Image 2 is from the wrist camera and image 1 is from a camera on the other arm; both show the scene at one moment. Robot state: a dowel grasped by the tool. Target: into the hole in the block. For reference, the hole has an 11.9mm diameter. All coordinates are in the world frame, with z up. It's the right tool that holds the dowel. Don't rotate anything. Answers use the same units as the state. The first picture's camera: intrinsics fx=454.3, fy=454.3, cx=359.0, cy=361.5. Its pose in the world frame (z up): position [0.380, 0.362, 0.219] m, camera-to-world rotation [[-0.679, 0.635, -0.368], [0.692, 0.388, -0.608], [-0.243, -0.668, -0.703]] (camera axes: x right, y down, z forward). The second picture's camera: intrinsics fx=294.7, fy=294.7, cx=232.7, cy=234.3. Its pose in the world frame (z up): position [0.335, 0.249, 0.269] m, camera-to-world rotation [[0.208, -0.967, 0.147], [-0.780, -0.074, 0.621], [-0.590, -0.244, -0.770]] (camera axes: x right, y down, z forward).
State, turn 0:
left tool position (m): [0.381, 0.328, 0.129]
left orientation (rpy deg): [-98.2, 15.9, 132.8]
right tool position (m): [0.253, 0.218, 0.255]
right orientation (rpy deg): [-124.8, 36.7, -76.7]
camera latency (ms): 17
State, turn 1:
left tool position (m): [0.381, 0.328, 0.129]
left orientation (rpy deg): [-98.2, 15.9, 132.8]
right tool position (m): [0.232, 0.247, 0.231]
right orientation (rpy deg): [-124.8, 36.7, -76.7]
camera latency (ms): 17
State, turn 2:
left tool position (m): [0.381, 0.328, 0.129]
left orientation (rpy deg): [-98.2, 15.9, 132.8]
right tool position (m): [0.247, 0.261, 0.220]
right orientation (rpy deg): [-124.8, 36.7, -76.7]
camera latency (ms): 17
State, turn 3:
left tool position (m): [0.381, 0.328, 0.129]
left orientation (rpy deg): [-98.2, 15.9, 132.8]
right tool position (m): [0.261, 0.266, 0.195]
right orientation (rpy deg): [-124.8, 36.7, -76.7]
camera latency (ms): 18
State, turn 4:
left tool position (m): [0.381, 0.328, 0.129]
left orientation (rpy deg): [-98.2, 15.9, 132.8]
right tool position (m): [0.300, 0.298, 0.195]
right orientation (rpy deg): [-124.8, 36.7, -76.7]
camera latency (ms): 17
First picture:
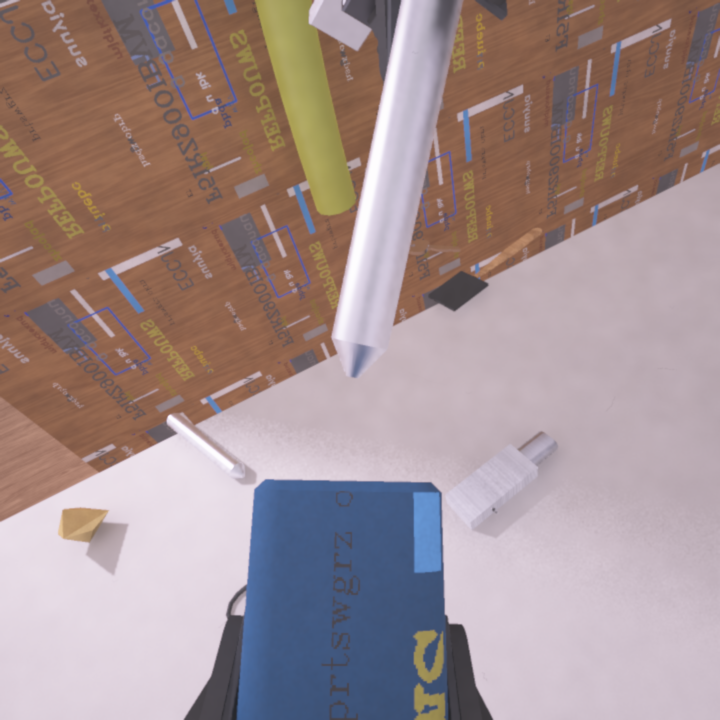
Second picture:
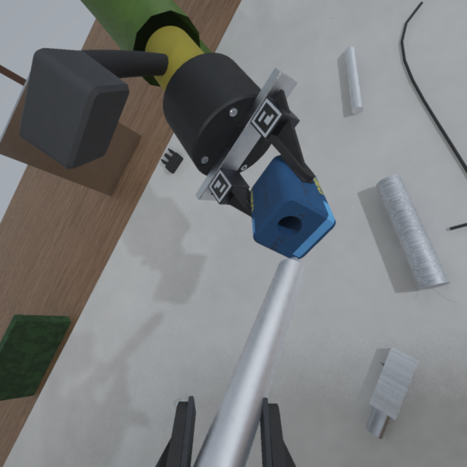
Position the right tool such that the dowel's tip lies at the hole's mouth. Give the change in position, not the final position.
[0.016, 0.010, -0.007]
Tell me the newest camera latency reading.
17 ms
